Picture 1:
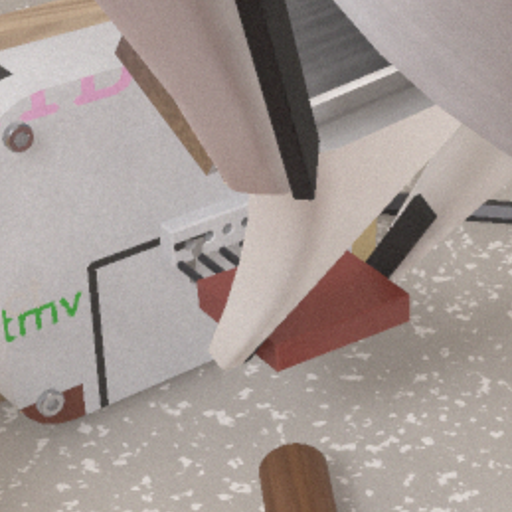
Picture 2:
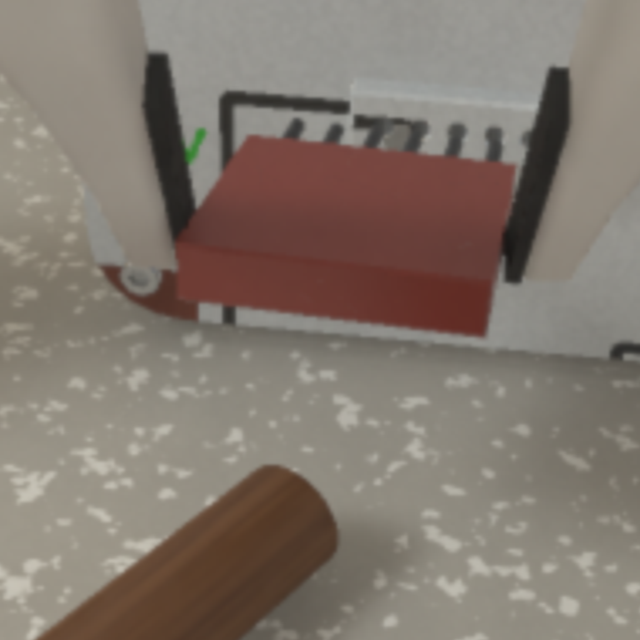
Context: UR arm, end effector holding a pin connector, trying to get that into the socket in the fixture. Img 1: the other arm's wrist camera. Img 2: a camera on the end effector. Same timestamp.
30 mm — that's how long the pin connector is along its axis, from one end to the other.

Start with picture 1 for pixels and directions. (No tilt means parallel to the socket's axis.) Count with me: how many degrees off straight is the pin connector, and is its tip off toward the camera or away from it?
7 degrees, away from the camera.
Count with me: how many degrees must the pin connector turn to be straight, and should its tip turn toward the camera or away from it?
7 degrees, toward the camera.
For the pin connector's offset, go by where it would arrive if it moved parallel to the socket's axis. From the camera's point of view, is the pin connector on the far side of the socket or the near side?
The near side
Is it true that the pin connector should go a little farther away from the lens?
Yes
